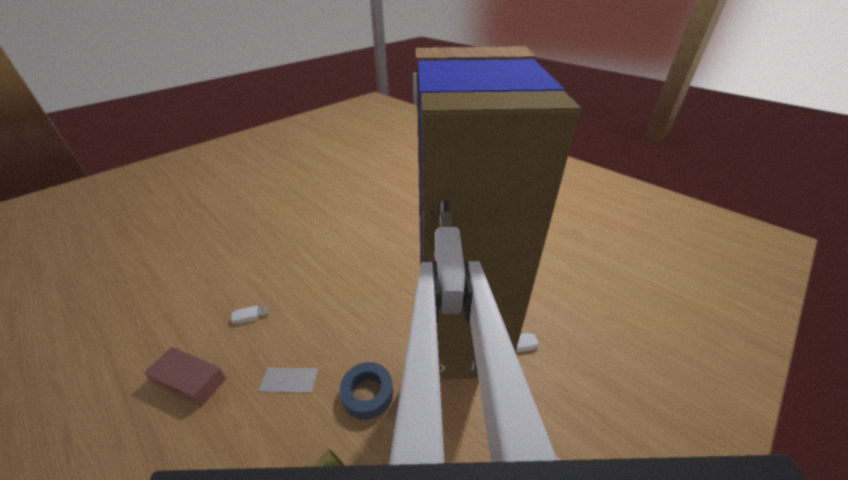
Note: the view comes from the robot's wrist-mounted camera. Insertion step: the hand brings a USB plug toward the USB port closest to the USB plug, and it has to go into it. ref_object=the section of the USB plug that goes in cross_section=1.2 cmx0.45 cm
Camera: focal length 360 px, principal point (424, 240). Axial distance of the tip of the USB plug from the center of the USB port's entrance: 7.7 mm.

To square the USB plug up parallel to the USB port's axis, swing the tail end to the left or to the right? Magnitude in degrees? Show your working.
Tip at (444, 222)
30 mm back along its center line: (449, 277)
If it were straight, that would be at (450, 272)
The difference has a component of 1.1 px to the left
At about 2.77 px/mm, that's 1.1 / 2.77 = 0.4 mm
Its tail end leans asin(0.4 / 30) = 1° that way, so its tip points to the right
=> 1° right
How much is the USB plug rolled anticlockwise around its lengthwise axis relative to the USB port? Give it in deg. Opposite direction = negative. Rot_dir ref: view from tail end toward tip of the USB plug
0
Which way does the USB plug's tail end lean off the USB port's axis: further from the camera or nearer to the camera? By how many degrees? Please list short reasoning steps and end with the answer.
If it were straight, the USB plug would be seen about 37° from end-on
It's seen about 42° from end-on
Its tail end leans 42 - 37 = 5° further from the camera, so its tip points nearer to the camera
=> 5° further
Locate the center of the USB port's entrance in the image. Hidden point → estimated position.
(444, 212)
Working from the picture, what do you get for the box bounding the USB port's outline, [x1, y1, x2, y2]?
[438, 200, 450, 223]
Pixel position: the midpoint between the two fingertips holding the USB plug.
(449, 274)
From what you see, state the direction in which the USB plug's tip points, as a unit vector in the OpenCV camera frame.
[-0.02, -0.71, 0.71]
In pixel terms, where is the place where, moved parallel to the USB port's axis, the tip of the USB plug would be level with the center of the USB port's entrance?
(443, 212)
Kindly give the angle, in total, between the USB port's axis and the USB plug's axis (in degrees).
6
